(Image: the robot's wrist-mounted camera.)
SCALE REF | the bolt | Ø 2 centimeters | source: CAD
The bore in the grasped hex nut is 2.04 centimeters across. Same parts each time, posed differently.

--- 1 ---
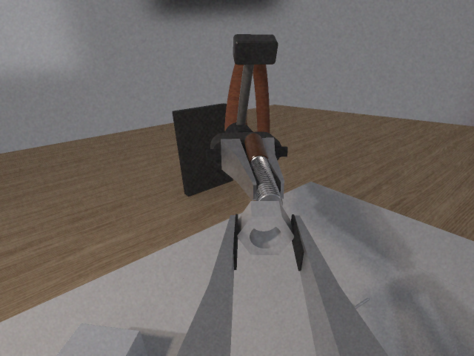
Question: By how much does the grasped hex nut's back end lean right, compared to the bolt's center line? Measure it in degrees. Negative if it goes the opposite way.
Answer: -4
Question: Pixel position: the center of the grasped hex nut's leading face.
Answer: (264, 219)
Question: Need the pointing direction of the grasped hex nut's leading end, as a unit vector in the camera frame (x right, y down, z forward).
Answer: [0.03, -0.49, 0.87]
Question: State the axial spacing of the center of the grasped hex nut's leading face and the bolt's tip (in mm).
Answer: 15.2 mm

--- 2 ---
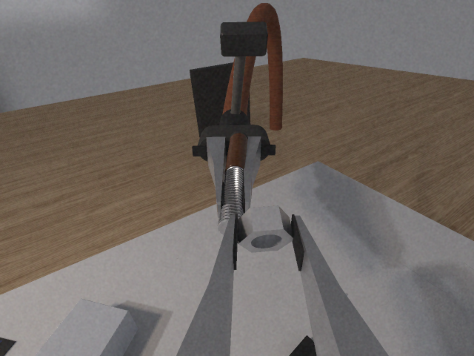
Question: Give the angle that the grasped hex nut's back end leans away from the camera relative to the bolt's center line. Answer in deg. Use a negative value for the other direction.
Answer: 13
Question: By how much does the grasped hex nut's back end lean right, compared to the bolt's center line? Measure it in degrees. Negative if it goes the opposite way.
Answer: 8
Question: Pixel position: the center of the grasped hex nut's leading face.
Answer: (262, 218)
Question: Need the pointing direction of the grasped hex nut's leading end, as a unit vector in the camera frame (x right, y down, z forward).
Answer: [-0.08, -0.78, 0.62]
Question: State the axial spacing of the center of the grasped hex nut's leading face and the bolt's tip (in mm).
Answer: 6.8 mm

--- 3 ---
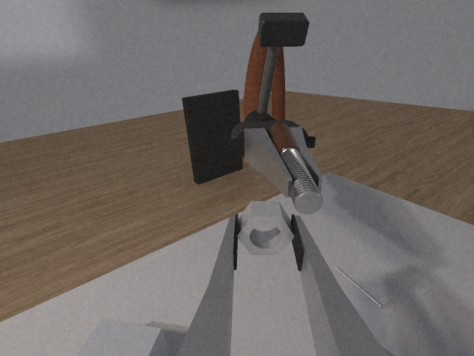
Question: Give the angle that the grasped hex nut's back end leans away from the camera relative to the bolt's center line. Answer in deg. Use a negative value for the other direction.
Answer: -3
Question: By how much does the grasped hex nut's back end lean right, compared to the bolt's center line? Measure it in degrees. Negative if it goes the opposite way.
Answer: -1
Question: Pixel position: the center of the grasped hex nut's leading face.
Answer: (264, 219)
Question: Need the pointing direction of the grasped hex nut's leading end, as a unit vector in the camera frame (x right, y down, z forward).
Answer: [0.03, -0.49, 0.87]
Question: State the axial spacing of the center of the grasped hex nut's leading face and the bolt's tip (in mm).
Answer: 1.2 mm
